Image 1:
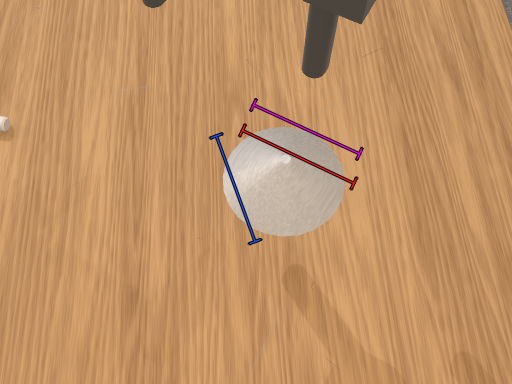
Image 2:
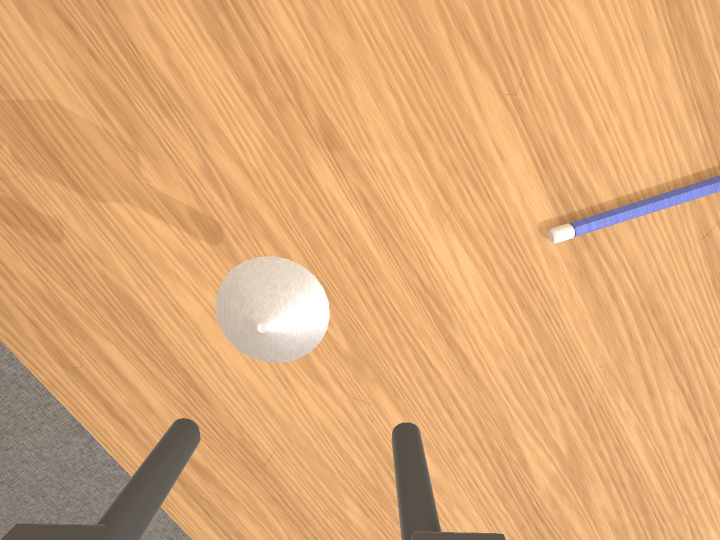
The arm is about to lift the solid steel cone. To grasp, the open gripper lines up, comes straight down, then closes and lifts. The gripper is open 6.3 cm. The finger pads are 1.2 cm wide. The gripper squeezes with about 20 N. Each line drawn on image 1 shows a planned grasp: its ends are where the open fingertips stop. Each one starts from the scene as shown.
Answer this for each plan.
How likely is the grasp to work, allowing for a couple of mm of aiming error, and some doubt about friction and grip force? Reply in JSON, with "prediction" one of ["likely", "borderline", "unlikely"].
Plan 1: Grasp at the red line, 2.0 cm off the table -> {"prediction": "unlikely"}
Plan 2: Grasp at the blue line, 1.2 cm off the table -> {"prediction": "unlikely"}
